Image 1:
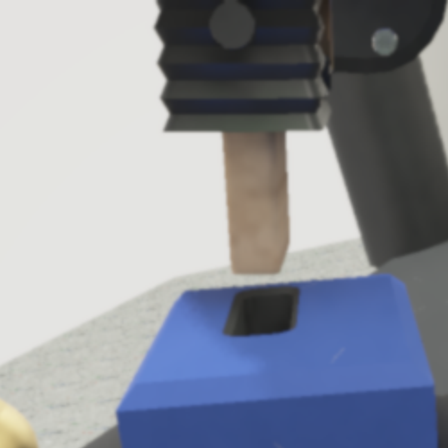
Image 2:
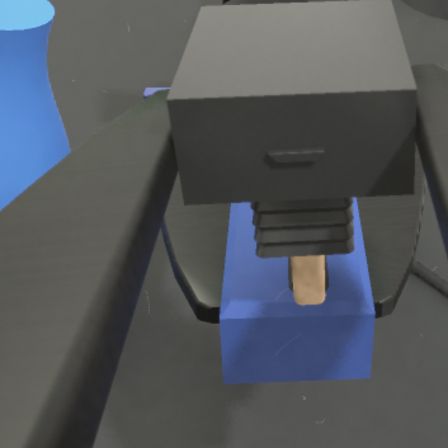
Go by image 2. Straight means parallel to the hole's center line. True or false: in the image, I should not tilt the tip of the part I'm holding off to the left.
False
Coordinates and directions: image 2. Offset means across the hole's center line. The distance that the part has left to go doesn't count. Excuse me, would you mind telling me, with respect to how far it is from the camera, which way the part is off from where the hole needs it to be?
Too near the camera
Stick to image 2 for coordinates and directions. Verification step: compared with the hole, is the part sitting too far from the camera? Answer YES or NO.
NO
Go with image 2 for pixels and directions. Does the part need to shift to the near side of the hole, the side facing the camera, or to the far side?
far
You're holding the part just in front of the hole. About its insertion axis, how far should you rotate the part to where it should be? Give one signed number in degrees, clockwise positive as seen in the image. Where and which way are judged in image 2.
-2°
